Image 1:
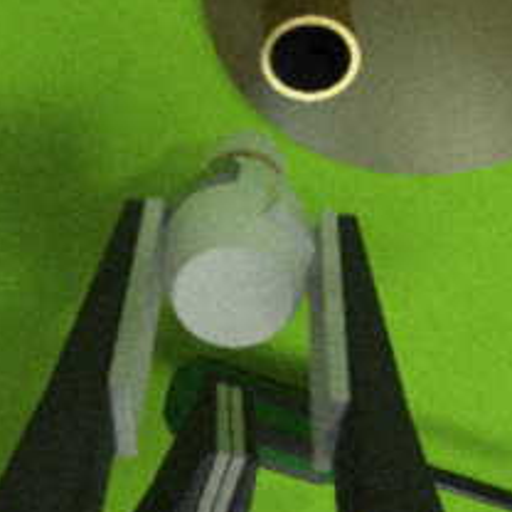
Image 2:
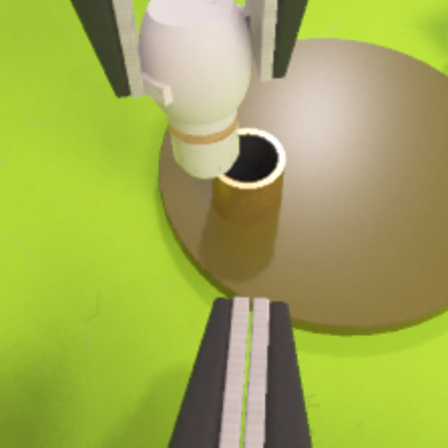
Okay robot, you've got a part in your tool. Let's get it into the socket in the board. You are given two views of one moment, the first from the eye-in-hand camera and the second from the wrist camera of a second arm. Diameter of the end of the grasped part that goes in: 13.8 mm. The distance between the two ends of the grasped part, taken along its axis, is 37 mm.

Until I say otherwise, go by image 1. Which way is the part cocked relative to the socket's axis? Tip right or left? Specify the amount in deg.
0°
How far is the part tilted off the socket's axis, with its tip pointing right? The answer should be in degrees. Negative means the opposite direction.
0
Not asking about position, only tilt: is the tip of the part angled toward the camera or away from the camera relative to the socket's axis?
away
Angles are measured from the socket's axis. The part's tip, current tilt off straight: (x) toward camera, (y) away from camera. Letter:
y
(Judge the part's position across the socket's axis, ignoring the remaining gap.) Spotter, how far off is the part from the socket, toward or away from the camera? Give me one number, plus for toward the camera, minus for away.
-10 mm
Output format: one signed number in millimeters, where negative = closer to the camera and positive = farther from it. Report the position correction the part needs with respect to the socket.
-10
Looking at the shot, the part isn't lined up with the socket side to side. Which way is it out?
Left
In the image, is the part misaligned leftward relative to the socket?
Yes
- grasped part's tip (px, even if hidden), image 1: (246, 157)
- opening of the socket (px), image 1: (310, 59)
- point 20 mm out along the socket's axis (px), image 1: (314, 125)
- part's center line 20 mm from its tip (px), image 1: (240, 222)
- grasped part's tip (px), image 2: (207, 161)
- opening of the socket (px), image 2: (247, 157)
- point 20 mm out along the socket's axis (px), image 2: (247, 102)
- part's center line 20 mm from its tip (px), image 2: (199, 83)
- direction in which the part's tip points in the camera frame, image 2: [0.03, 0.77, 0.64]
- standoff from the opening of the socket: 0.016 m
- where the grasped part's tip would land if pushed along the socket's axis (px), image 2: (210, 202)
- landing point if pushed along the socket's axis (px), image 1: (249, 105)
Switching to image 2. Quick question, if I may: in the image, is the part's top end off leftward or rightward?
It is off 2° leftward.
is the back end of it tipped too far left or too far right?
left
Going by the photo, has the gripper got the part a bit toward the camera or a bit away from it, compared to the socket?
A bit toward the camera, 13 mm.
